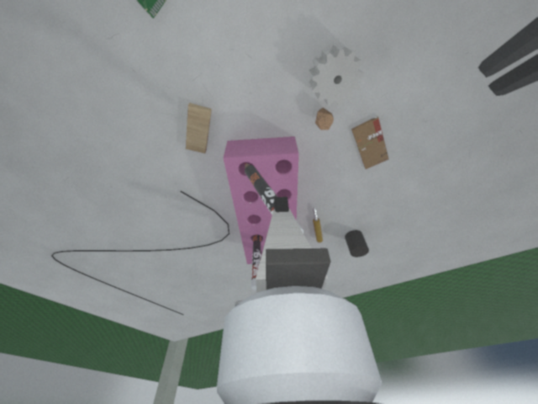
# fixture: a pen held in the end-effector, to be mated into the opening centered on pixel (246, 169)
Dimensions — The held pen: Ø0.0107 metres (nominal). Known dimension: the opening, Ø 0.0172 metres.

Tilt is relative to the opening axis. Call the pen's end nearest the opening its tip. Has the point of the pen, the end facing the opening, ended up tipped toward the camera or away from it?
Away from it
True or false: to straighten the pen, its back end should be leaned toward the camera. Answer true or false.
false
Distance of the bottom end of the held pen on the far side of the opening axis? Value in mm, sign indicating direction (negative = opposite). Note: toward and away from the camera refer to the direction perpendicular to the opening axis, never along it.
-14.6
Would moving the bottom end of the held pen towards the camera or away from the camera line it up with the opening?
Away
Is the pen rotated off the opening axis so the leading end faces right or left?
Left
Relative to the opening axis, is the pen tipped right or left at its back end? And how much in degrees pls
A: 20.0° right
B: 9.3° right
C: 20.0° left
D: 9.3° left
A
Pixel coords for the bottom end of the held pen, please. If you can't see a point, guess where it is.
(245, 163)
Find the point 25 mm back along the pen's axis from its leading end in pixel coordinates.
(254, 176)
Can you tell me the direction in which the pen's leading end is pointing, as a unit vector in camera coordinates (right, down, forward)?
[-0.38, -0.55, 0.74]
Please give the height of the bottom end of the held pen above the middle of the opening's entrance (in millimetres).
11.6
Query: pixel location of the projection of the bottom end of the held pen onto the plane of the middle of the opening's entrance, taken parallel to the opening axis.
(246, 157)
